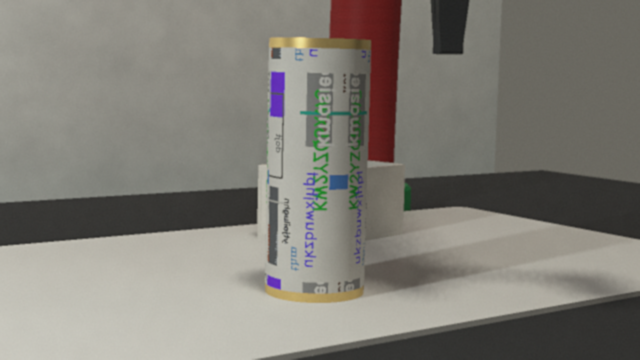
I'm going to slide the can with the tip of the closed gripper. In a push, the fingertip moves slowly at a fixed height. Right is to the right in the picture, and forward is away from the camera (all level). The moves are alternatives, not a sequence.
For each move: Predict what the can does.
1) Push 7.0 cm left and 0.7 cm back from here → It starts to tip over.
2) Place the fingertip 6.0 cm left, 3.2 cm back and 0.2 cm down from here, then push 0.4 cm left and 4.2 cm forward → It starts to tip over.
